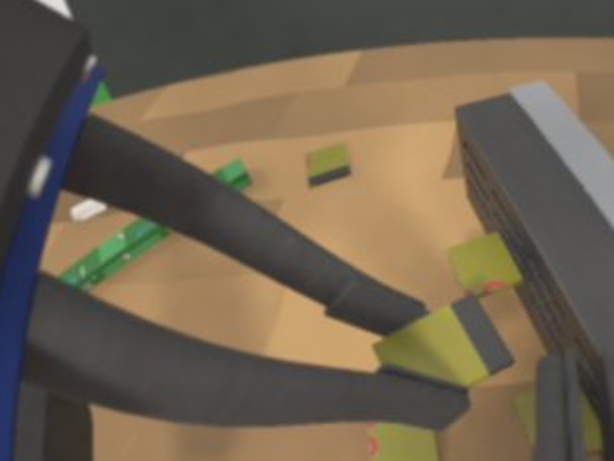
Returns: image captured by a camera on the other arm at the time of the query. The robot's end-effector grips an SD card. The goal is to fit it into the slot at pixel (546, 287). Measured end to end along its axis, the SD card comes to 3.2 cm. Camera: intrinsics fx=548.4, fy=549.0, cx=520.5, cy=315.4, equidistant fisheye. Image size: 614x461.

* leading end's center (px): (493, 326)
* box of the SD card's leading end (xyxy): [473, 291, 515, 363]
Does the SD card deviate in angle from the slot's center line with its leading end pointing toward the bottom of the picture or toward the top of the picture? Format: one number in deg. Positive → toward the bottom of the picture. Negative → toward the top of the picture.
-8
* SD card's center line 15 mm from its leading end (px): (444, 352)
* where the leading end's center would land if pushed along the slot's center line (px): (555, 304)
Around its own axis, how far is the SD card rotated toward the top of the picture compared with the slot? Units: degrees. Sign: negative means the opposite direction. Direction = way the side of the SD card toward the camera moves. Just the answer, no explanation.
-6
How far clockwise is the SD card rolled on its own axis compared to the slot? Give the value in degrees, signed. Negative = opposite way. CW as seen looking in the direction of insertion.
6
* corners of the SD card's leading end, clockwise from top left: (473, 291), (515, 359), (515, 363), (474, 295)
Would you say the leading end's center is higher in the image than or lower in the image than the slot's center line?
lower
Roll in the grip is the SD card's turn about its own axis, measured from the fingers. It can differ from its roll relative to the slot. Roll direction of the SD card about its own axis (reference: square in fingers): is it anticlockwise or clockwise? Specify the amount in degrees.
6° clockwise
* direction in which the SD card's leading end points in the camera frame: [0.87, -0.46, 0.18]
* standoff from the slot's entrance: 18.2 mm
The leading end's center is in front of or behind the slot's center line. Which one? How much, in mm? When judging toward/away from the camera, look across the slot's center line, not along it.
Unclear from this view: probably between 5.0 mm in front and 5.0 mm behind. A closer look or another angle would help.
